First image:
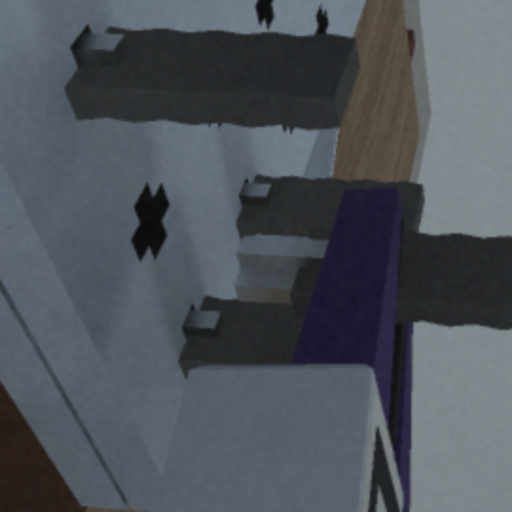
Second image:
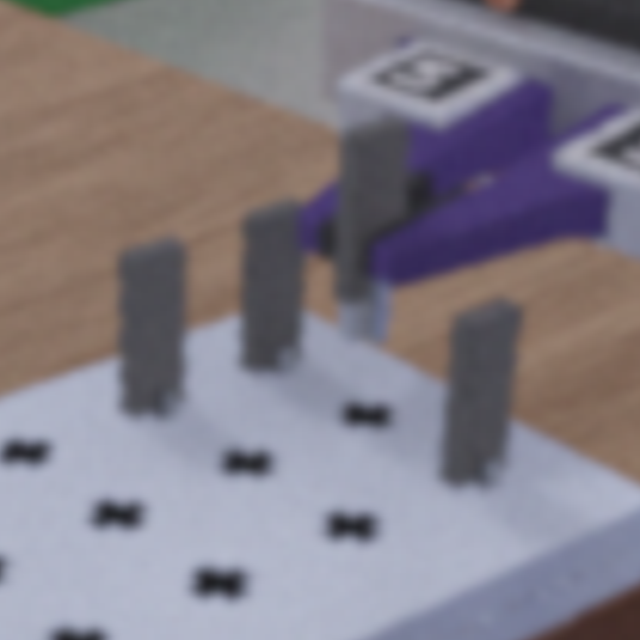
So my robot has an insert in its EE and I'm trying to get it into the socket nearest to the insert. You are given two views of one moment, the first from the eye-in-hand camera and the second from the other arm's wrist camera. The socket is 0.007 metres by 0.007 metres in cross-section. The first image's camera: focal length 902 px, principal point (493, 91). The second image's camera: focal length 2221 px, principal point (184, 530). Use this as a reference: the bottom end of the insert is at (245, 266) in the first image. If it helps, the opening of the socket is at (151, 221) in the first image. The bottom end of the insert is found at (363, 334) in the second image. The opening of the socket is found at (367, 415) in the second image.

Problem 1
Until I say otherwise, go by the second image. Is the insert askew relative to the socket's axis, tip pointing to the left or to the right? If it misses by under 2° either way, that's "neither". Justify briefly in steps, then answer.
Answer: Tip at (363, 334)
20 mm back along its center line: (373, 176)
If it were straight, that would be at (373, 176)
The difference has a component of 0.0 px to the right
At about 8.91 px/mm, that's 0.0 / 8.91 = 0.0 mm
Its back end leans asin(0.0 / 20) = 0° that way
Answer: neither
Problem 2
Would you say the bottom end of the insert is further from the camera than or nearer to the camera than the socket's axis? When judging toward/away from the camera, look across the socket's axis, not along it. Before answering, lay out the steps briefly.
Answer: The second image: tip at (363, 334), socket at (367, 415)
The first image: tip at (245, 266), socket at (151, 221)
Let g be the gap along the axis, d the offset away from the second image's camera, and s the offset to the right in the second image
s ≈ -1.0 mm
In the second image it looks 9.5 mm out along the axis: 0.88 g + 0.48 d = 9.5
In the first image it looks 3.6 mm across the axis (down is positive): 1.0 d + 0.07 s = 3.6
Solving: g = 8.8 mm, d = 3.7 mm
Answer: further
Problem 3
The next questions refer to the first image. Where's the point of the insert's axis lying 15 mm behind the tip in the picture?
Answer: (406, 276)
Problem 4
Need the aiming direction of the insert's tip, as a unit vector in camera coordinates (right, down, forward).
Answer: [-1.00, -0.04, 0.09]
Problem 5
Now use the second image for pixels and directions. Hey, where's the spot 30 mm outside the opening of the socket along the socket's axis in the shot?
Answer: (381, 180)
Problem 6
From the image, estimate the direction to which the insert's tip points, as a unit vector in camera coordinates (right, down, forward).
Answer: [-0.01, 0.85, 0.53]
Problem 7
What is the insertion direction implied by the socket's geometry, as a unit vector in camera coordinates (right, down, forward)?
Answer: [-0.01, 0.85, 0.53]
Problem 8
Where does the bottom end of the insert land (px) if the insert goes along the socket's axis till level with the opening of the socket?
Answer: (359, 400)
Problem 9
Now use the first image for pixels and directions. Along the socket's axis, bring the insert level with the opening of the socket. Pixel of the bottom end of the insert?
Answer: (152, 261)
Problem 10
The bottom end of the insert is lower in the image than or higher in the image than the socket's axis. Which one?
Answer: lower
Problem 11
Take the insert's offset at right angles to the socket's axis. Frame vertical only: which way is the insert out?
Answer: Toward the bottom
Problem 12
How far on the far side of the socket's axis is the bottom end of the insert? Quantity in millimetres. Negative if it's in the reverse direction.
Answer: 1.3
